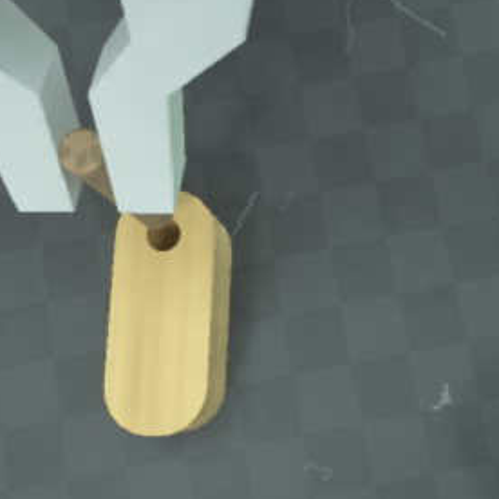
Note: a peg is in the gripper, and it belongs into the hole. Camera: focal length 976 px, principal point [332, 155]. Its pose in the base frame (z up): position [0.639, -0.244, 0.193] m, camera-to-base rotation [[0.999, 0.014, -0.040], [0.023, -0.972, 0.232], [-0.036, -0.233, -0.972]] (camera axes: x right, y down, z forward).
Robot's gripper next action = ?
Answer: Move the peg 0.6 mm left and 2.3 mm down in the image. Then push it straight in.
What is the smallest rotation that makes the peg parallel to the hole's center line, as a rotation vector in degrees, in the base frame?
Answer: [0, 0, 0]
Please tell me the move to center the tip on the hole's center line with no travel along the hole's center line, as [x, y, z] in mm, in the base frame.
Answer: [-0.6, -2.3, 0.0]
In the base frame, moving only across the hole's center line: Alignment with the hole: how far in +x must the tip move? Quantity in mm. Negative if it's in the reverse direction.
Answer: -0.6
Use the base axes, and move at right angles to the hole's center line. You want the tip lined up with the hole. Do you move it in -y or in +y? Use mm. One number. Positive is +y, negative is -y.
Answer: -2.3
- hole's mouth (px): [163, 234]
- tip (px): [156, 212]
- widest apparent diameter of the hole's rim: 35 px
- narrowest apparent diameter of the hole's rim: 33 px
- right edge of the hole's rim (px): [180, 234]
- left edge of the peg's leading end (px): [139, 212]
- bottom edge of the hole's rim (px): [162, 251]
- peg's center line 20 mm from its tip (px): [128, 189]
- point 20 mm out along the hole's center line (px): [137, 215]
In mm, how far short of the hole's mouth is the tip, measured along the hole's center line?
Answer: Hard to tell when looking along the axis: about 0 to 13 mm. A side view would help.
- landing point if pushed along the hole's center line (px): [167, 221]
